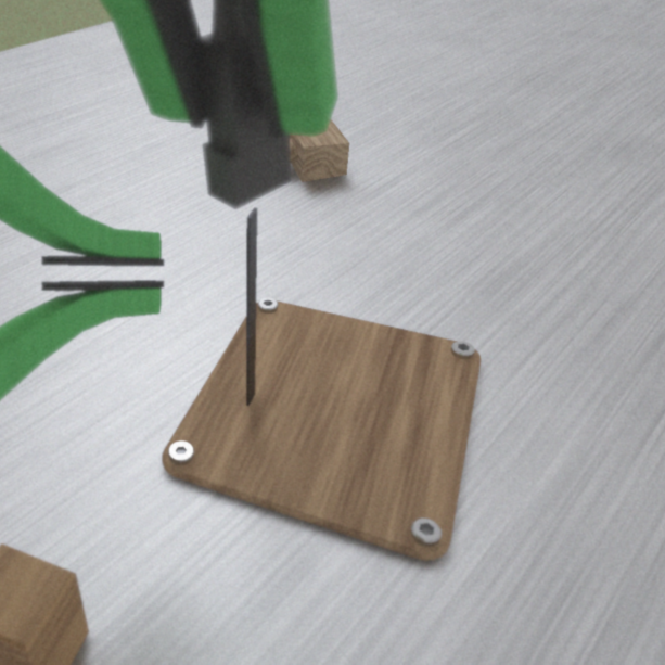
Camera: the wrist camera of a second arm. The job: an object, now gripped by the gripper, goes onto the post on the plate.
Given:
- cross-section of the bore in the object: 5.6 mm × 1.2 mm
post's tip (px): (252, 212)
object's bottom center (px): (249, 189)
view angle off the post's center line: 60.6°
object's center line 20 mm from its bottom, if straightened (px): (250, 49)
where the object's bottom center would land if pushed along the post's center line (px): (248, 360)
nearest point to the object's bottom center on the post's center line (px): (253, 72)
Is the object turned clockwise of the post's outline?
Yes.
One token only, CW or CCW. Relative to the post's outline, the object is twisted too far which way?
CW
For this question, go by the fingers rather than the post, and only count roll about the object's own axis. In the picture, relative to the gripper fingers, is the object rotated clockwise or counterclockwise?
It's rotated clockwise.
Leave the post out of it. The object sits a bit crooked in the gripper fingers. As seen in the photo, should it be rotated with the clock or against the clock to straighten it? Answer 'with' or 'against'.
against
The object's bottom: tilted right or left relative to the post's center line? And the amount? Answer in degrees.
right, 4.0°
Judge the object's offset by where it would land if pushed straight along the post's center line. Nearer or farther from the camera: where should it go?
farther
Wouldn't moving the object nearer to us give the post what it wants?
No
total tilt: 4.5°
